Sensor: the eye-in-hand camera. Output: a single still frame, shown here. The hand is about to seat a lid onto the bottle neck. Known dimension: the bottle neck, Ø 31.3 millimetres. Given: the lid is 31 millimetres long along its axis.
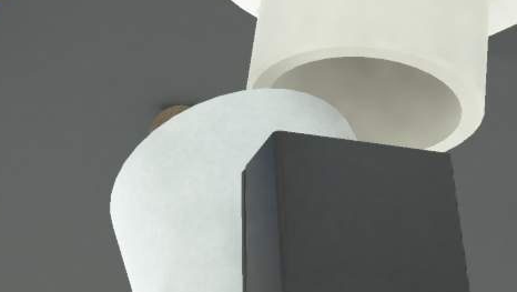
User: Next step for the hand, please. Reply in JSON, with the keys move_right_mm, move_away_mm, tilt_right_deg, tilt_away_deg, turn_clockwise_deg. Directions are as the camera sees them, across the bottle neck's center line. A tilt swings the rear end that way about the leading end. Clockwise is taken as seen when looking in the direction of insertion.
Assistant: {"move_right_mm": 15.6, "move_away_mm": -5.5, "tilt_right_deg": -25, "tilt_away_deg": 18, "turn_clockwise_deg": 0}
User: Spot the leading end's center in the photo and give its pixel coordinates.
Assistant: (234, 185)
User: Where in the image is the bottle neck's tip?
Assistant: (362, 110)
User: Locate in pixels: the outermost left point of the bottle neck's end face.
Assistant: (250, 96)
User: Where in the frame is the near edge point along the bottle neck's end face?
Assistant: (377, 48)
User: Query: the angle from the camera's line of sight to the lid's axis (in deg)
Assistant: 50
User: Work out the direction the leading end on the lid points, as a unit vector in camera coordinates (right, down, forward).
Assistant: [-0.28, -0.73, 0.63]
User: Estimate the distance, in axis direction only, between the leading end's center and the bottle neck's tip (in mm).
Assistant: 10.6
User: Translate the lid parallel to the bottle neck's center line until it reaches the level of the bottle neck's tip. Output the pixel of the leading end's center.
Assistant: (245, 116)
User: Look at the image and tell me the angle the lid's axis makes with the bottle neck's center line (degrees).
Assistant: 30
